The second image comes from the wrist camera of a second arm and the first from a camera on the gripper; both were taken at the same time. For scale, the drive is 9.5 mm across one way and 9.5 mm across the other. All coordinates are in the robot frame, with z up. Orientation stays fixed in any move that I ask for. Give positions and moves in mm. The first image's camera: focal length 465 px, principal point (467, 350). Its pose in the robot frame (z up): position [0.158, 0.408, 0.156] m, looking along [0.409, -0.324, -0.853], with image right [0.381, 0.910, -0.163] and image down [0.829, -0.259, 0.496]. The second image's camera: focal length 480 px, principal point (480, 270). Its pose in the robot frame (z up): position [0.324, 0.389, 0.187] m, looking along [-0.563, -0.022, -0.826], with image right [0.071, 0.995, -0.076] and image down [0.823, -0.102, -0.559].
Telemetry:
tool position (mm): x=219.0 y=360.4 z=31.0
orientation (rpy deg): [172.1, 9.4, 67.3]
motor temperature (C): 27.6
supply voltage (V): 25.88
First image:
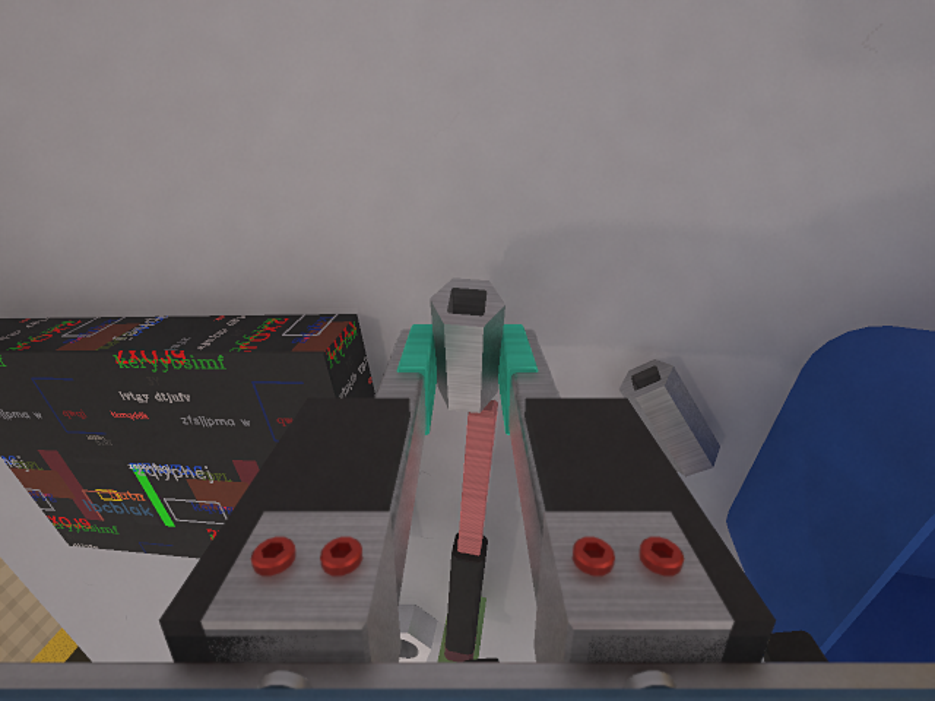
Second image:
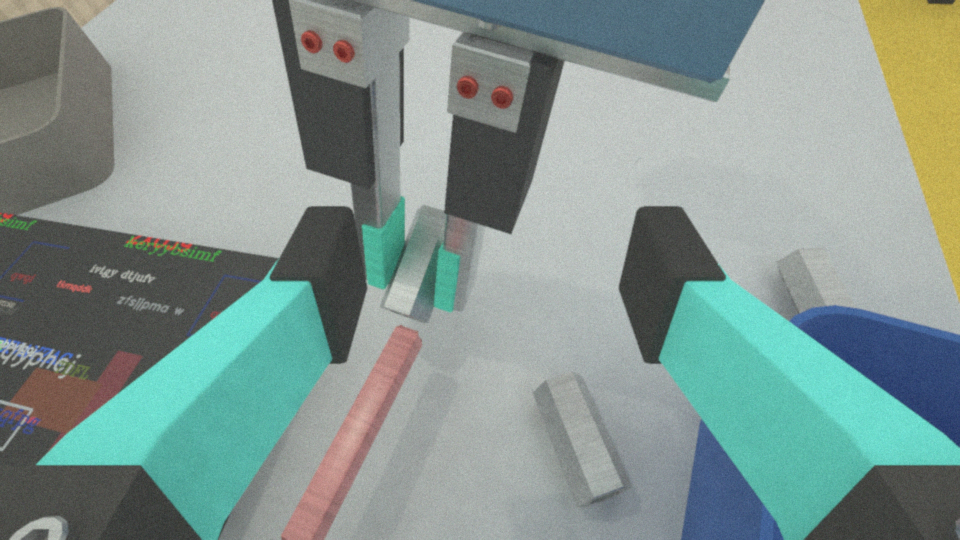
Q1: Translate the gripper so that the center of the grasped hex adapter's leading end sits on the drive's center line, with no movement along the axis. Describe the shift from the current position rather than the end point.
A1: x=2.6 y=5.4 z=-0.2
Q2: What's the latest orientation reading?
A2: [172.1, 9.4, 67.3]
